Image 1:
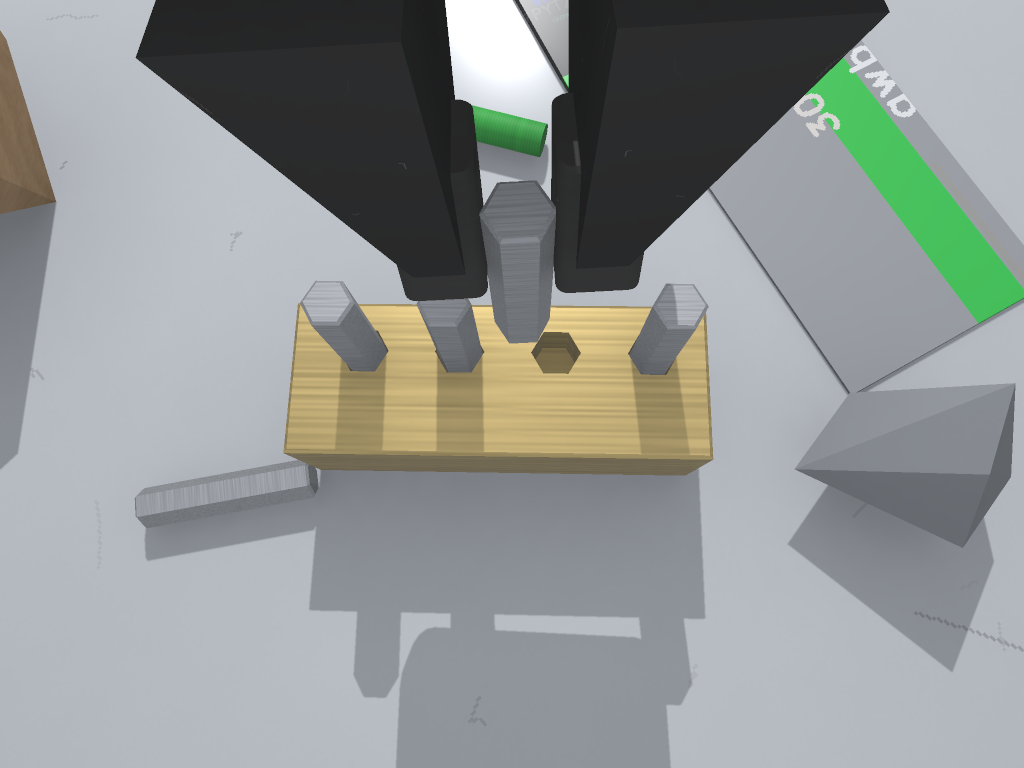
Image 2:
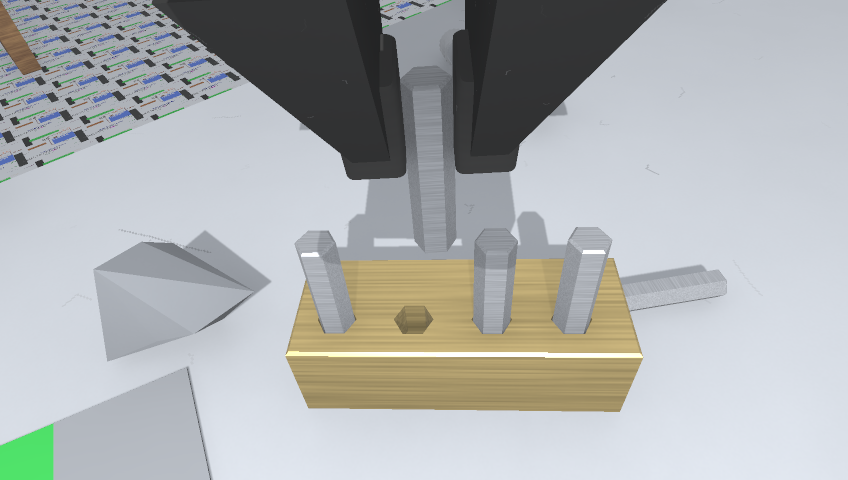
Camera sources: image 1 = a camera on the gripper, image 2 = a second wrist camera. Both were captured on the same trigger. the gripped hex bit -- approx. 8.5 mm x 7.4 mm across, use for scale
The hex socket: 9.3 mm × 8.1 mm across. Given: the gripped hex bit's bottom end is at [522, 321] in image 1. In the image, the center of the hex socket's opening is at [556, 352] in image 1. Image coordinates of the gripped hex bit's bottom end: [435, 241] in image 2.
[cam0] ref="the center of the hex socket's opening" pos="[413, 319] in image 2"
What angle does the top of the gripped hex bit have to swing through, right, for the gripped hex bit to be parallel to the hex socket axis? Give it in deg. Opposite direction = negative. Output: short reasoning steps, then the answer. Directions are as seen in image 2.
Leading end at [435, 241]
30 mm back along its center line: [427, 111]
If it were straight, that would be at [427, 111]
The difference has a component of 0.0 px left
At about 6.14 px/mm, that's 0.0 / 6.14 = 0.0 mm
Its top leans asin(0.0 / 30) = 0° that way
Final answer: 0

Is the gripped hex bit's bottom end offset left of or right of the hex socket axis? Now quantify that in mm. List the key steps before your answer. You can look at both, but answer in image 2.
Leading end at [435, 241], hex socket at [413, 319]
Gap along the axis ≈ 23.6 mm
Pushed straight in, it lands at [439, 312]
Its miss has a component of 26.6 px right
Scale that way ≈ 4.27 px/mm
Offset = 26.6 / 4.27 = 6.2 mm
Final answer: Right, 6.2 mm

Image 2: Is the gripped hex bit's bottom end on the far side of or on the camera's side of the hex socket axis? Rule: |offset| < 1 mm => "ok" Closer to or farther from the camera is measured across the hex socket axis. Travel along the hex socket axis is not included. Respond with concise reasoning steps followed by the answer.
Image 2: leading end at [435, 241], hex socket at [413, 319]
Image 1: leading end at [522, 321], hex socket at [556, 352]
Let g be the gap along the axis, d the offset away from image 2's camera, and s the offset to the right in image 2
s ≈ 6.2 mm
In image 2 it looks 15.0 mm out along the axis: 0.6 g + 0.8 d - 0.03 s = 15.0
In image 1 it looks 4.2 mm out along the axis: 0.29 g - 0.93 d - 0.21 s = 4.2
Solving: g = 23.4 mm, d = 1.4 mm
Final answer: Far side

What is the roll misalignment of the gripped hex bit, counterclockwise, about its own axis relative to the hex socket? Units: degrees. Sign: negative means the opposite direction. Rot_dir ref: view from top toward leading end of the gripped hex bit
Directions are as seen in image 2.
4

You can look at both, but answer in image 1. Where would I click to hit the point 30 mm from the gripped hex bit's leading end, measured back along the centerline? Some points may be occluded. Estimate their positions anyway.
[519, 235]

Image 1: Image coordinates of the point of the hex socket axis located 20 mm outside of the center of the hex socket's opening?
[560, 317]

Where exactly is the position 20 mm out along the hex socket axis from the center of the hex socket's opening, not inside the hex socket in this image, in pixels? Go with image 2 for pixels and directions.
[406, 260]

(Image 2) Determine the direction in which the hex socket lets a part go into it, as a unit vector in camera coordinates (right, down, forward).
[0.06, 0.71, 0.70]

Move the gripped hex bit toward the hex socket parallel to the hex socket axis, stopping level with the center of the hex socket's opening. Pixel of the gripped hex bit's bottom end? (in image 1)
[523, 362]

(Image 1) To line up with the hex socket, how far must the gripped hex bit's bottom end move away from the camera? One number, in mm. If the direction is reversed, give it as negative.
2.2

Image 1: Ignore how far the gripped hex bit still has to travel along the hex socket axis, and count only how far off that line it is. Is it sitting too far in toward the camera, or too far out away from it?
Too far in toward the camera
